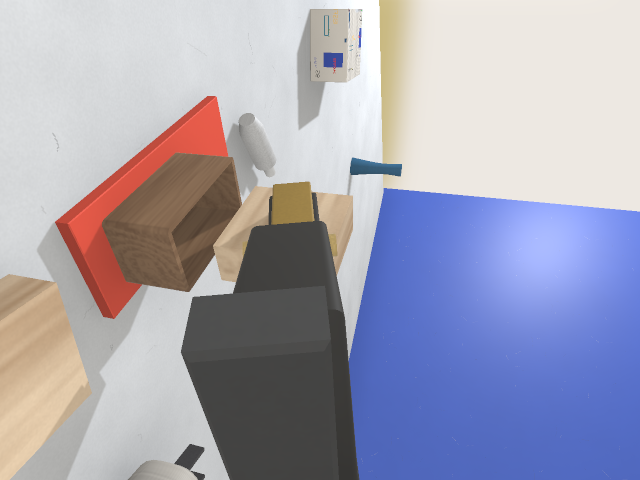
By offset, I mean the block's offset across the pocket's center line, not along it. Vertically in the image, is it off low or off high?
Low
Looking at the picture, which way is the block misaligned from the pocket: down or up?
Down
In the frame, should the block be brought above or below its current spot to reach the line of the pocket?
Above
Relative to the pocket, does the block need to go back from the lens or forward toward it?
Forward toward the lens, 4.7 mm.
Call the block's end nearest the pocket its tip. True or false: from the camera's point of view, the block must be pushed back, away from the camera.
False
